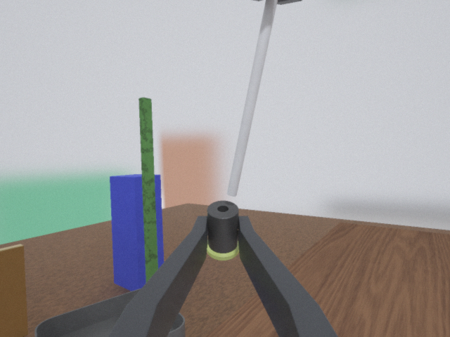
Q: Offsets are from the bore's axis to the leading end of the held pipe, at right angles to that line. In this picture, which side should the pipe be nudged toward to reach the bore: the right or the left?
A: It should be nudged toward the left.
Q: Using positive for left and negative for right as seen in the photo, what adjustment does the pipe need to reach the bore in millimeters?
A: +5.4 mm
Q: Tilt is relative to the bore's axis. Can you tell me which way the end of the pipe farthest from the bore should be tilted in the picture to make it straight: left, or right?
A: Left
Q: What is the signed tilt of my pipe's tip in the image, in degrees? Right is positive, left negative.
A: -10.3°
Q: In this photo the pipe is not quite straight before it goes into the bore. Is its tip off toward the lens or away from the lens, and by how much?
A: Toward the lens, 10.9°
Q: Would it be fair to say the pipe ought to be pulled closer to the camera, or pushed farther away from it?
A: pulled
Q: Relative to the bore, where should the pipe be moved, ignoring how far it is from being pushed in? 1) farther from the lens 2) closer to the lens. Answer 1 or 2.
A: 2
